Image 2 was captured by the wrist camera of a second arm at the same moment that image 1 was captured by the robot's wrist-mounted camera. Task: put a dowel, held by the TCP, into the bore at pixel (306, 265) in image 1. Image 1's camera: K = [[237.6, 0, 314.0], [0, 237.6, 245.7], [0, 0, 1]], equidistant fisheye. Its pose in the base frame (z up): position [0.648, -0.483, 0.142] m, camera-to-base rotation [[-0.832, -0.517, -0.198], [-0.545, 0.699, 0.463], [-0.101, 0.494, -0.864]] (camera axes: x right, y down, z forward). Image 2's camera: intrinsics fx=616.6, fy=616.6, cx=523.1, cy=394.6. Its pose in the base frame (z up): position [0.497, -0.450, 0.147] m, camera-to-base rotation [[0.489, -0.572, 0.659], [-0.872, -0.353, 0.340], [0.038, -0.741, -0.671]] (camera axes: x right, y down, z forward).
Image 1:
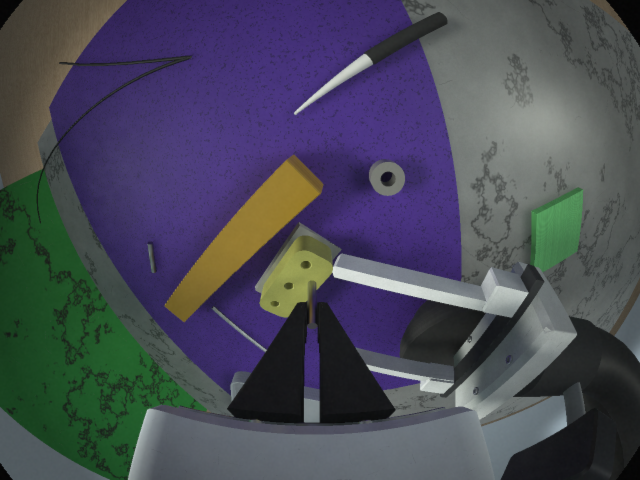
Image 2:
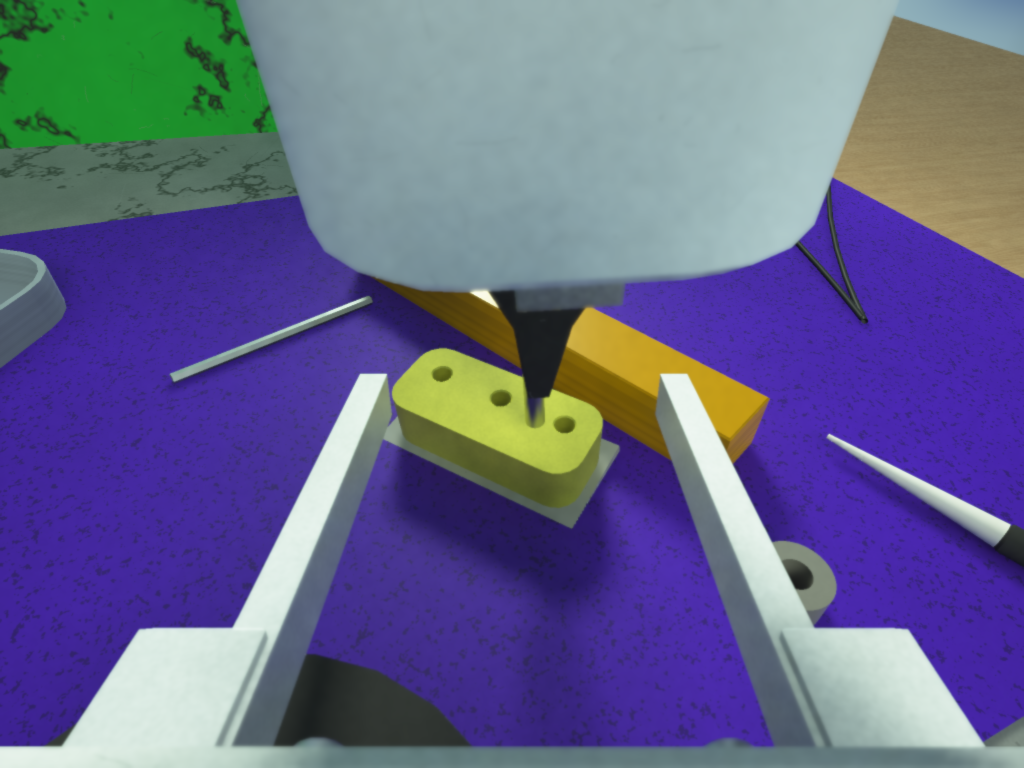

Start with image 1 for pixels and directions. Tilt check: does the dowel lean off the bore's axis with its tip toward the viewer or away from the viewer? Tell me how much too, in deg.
toward, 1 deg
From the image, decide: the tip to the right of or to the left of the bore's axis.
right
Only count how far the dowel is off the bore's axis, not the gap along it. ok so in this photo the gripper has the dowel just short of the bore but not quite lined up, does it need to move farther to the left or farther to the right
farther to the left
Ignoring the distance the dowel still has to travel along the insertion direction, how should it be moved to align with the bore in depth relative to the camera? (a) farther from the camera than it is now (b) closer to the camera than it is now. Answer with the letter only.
b
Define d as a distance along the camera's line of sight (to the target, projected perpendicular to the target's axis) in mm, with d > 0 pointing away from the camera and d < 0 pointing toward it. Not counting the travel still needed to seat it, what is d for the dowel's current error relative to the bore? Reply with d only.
8.7
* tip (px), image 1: [312, 283]
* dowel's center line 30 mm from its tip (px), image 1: [312, 321]
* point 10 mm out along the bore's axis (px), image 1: [305, 275]
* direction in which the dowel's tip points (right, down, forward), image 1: [-0.01, -0.57, 0.82]
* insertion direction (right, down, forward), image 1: [0.00, -0.55, 0.83]
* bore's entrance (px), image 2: [564, 424]
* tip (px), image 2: [535, 420]
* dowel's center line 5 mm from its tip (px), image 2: [534, 409]
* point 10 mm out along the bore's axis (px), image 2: [565, 401]
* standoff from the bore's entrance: 7.2 mm
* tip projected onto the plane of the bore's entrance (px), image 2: [535, 436]
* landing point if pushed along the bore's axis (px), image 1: [312, 276]
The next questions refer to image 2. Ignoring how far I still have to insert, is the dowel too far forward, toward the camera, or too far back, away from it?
It's too far forward.
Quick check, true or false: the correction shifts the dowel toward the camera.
False
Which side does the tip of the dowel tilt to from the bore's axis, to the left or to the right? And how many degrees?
right, 1 deg
